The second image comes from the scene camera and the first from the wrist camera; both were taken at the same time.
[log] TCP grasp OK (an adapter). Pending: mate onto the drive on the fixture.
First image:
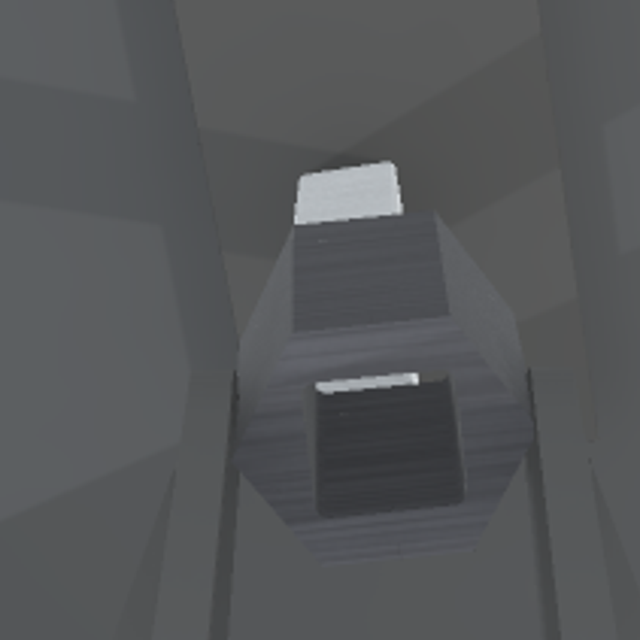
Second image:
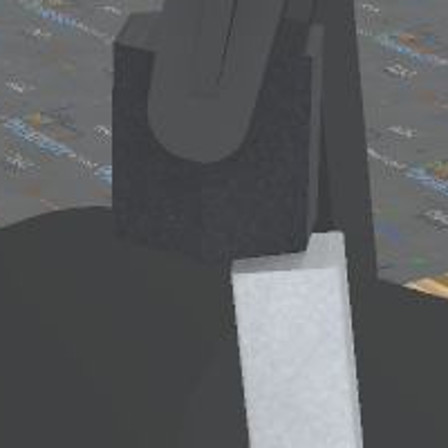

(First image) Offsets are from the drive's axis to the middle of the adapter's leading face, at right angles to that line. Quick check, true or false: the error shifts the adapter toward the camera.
True

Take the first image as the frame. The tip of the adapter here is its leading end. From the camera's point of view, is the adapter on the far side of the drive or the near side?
The near side

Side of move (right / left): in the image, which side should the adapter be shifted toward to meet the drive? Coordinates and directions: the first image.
Left

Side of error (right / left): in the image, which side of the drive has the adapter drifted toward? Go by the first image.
Right

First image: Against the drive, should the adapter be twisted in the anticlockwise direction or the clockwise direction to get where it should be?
anticlockwise

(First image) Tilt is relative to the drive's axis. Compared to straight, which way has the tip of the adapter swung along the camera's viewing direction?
Toward the camera
